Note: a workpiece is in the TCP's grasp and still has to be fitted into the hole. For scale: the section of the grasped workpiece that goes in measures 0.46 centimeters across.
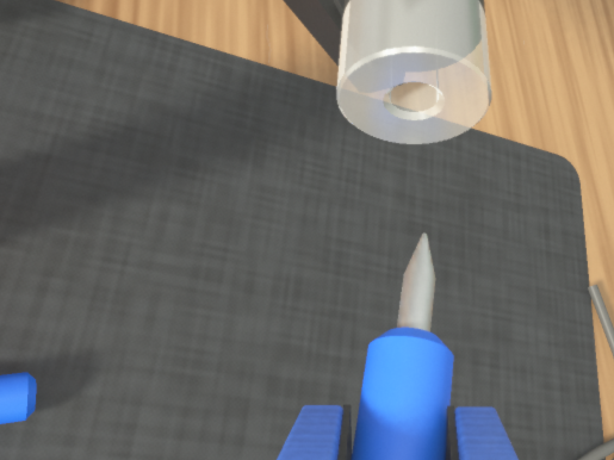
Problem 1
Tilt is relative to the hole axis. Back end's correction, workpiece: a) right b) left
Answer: a
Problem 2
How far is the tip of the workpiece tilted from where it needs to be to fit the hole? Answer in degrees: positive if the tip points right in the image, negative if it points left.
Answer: +6.3°
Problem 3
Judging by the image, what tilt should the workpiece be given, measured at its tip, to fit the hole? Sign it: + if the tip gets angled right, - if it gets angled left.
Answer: -6.3°
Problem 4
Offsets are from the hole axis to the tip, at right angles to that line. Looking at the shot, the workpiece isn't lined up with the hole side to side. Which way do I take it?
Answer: Left
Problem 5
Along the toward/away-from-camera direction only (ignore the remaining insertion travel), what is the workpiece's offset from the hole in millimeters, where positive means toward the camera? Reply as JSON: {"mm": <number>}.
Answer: {"mm": -32}
